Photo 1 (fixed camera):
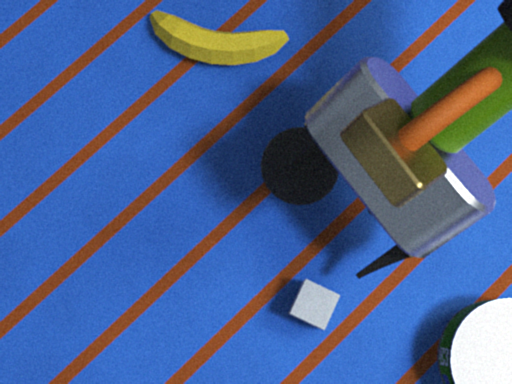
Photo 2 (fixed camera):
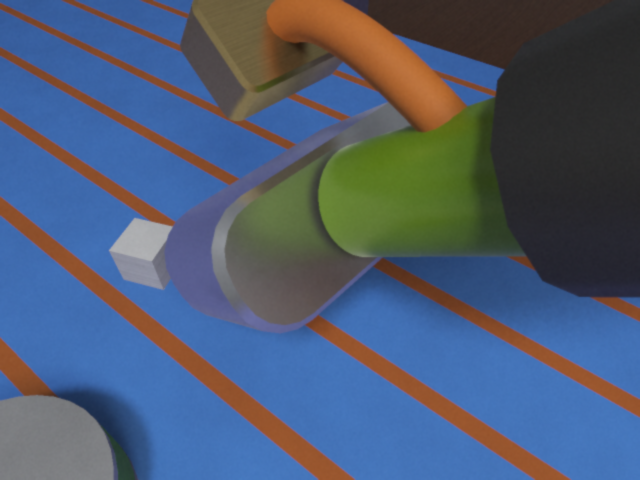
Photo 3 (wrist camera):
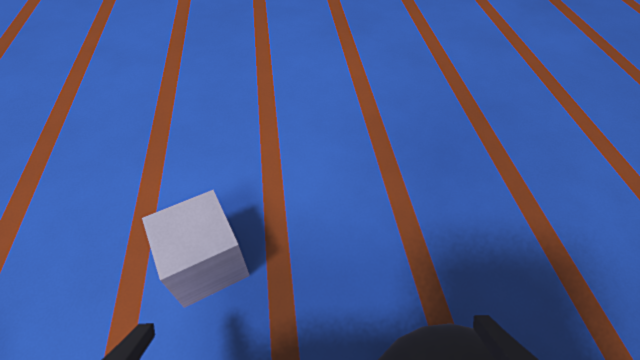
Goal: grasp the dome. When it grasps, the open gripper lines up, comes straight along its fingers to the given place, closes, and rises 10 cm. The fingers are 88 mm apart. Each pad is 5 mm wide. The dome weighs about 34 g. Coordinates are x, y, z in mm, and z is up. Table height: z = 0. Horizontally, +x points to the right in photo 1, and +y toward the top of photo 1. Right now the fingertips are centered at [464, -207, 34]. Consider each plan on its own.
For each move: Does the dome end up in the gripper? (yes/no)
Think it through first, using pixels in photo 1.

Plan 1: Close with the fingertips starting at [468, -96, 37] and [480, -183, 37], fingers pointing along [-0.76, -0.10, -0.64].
Open fingertips: [320, 71] and [338, 189]
Their height above the table: 37 mm
Way in: clear.
Between the pads: nothing. They close 12 mm short of it.
Answer: no

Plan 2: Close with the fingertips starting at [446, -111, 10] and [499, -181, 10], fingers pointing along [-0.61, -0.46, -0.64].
Open fingertips: [288, 103] and [360, 193]
Their height above the table: 10 mm
Way in: clear.
The fingers overlap it by 7 mm from their tips.
They meet a corner or a slope.
That's too steep for friction to hold.
Answer: no
